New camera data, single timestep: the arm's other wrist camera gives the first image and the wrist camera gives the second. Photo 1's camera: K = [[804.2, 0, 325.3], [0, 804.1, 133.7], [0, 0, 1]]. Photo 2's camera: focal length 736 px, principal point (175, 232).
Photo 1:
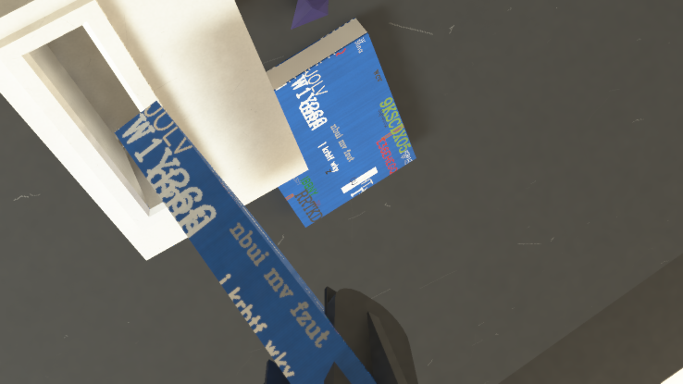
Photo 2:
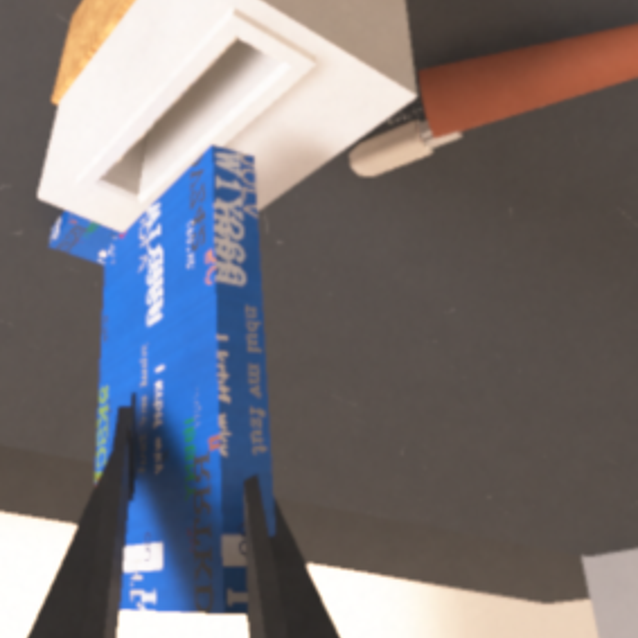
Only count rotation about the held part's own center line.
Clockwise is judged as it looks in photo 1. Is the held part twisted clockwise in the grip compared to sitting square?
Yes

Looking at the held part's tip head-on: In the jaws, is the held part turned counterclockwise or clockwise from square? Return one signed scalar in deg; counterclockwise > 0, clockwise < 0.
27.1

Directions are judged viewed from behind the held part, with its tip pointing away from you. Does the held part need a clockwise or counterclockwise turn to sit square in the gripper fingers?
Counterclockwise

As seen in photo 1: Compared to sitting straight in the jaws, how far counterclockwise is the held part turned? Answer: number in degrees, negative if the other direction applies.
-27.1
